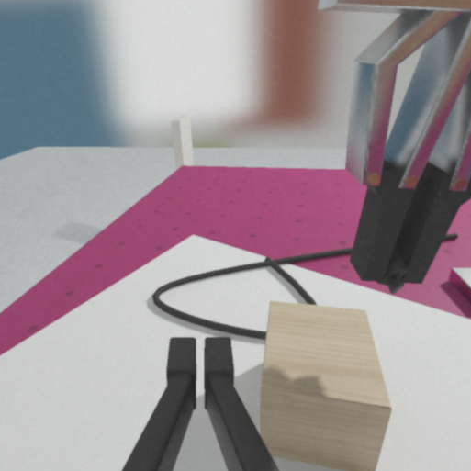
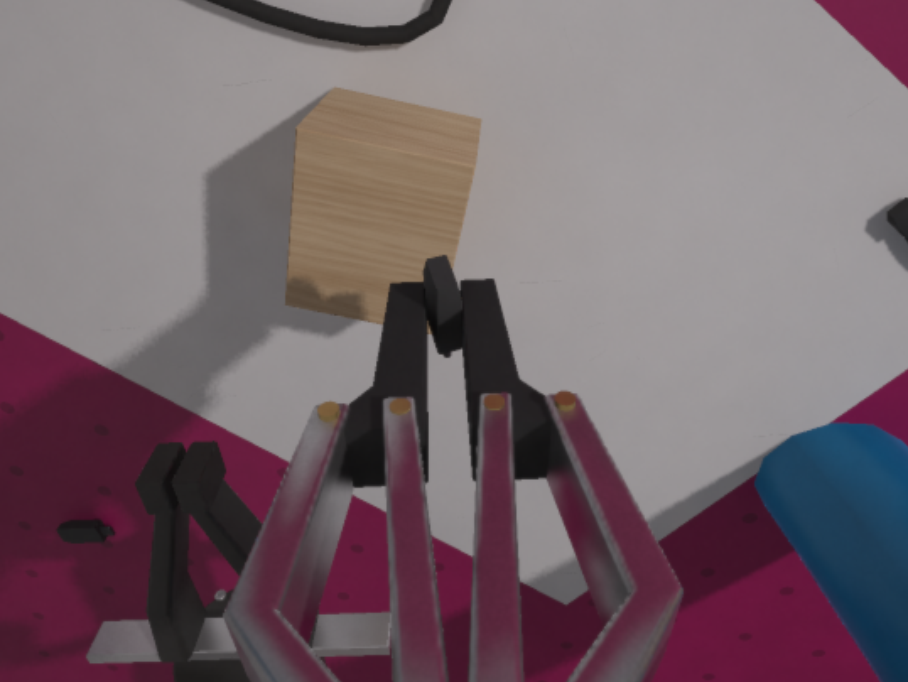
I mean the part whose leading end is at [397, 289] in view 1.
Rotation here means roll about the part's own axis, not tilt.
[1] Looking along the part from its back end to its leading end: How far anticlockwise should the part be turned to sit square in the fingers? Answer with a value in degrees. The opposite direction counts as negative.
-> -14

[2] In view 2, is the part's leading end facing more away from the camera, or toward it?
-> away
